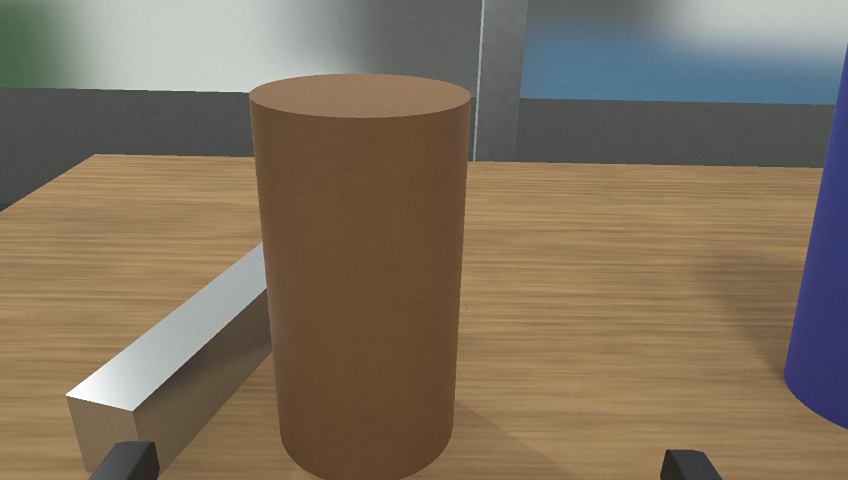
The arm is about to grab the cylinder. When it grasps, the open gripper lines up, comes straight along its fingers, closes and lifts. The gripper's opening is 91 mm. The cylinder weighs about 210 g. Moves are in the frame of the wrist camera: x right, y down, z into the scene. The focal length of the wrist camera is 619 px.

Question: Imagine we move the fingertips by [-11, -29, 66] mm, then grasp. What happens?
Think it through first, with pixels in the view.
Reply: Open fingertips: [216, 275] and [534, 281]
Their height above the table: 50 mm
Way in: clear.
The fingers overlap it by 28 mm from their tips.
Width at the pads: 53 mm
Once gripped, the pads press on it head-on.
Weight: about 210 g
Center of mass: [365, 275]
The pads can hold that.
Answer: It's held firmly, and lifts cleanly.
